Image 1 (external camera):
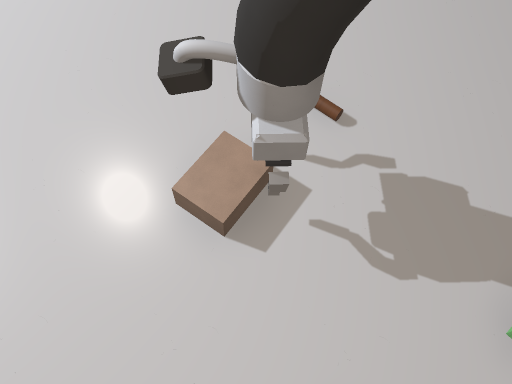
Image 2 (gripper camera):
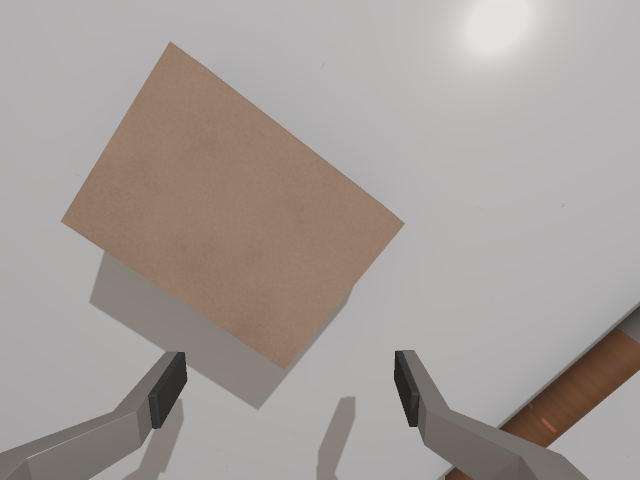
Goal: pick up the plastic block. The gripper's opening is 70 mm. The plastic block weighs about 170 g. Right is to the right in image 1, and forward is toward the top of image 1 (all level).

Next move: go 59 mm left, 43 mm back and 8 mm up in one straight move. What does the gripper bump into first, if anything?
Nothing
